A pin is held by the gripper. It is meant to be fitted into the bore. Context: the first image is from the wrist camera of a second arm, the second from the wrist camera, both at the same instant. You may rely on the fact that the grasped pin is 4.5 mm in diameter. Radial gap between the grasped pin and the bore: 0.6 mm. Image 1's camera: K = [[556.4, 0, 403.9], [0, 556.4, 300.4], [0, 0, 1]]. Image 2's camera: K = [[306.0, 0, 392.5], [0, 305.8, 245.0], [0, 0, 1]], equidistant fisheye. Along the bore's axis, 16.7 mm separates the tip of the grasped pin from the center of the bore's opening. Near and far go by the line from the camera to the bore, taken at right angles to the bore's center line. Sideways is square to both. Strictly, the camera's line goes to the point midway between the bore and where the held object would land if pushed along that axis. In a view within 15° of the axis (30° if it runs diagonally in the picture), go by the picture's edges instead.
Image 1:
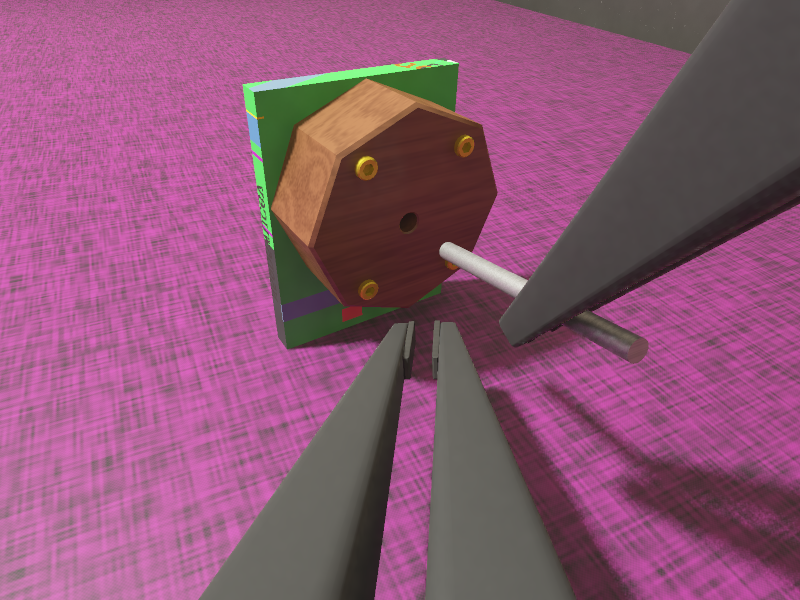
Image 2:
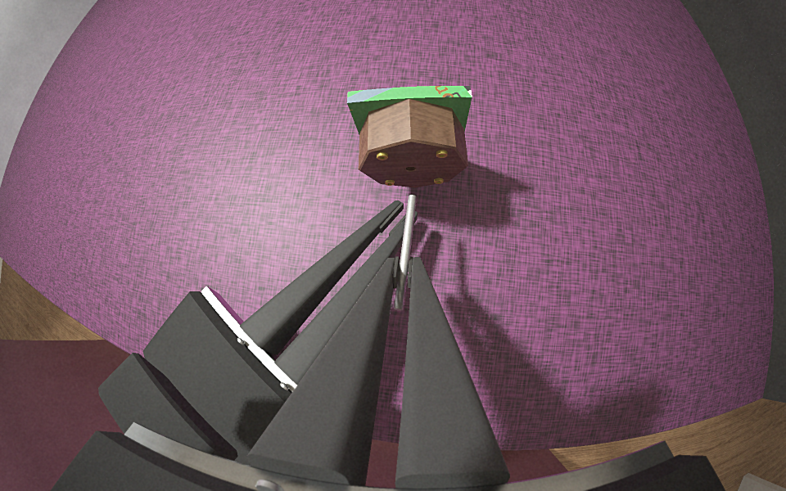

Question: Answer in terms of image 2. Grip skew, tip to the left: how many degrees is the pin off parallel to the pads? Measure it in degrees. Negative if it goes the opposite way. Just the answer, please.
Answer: -7
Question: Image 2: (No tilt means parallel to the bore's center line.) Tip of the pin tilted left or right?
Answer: Right
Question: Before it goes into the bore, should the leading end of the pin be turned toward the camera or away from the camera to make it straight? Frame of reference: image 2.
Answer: toward
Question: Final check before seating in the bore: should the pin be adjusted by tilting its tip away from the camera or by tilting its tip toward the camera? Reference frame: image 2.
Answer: It should be adjusted by tilting its tip 13° toward the camera.
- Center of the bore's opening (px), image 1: [409, 223]
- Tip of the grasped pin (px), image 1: [447, 250]
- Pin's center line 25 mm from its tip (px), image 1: [505, 281]
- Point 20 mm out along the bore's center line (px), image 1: [453, 256]
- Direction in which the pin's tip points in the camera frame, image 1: [-0.44, -0.34, 0.83]
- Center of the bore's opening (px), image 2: [410, 169]
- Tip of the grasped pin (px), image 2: [412, 197]
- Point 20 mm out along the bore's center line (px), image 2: [411, 202]
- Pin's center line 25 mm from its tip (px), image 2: [407, 238]
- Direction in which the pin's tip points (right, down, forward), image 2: [0.13, -0.91, 0.39]
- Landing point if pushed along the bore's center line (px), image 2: [411, 169]
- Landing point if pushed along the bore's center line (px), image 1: [410, 223]
